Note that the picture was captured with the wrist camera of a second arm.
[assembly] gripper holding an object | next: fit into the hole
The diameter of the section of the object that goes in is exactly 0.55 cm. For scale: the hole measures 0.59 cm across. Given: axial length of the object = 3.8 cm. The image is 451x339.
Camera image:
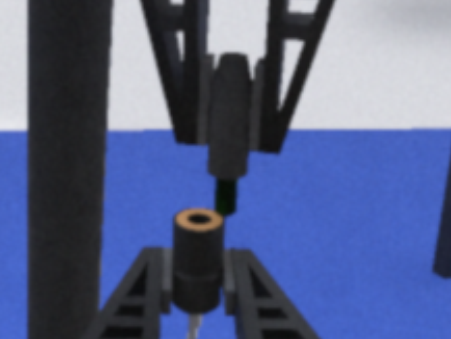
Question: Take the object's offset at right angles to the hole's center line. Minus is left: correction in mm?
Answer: -6.0 mm
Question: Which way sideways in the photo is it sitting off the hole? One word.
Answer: right
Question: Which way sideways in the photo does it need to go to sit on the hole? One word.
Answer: left
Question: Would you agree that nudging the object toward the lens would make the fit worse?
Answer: No
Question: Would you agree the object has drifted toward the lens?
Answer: No
